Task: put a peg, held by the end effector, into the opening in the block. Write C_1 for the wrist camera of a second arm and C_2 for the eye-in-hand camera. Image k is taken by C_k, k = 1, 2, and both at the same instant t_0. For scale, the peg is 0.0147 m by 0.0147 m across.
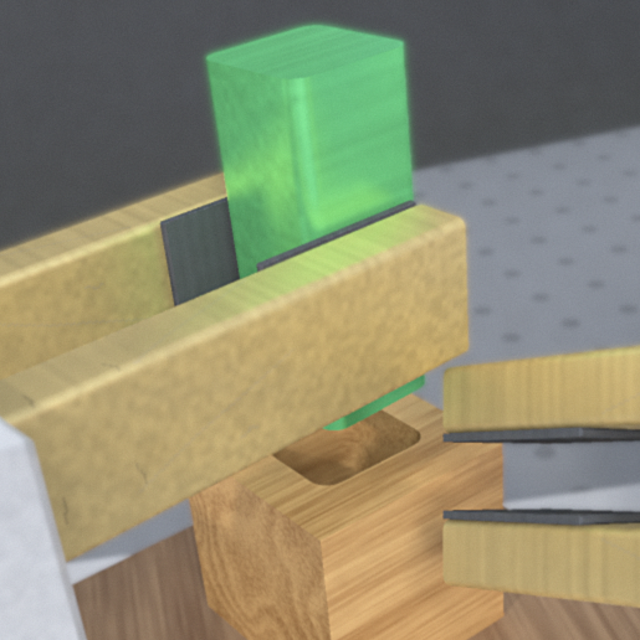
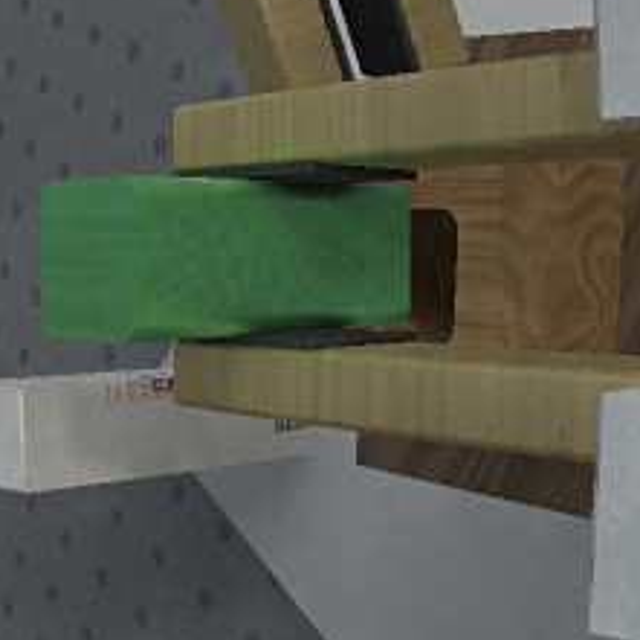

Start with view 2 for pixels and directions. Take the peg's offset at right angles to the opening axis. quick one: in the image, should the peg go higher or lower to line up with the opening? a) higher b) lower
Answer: b

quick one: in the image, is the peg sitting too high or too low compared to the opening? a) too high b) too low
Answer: a

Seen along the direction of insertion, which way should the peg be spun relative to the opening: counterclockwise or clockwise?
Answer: It should be spun clockwise.
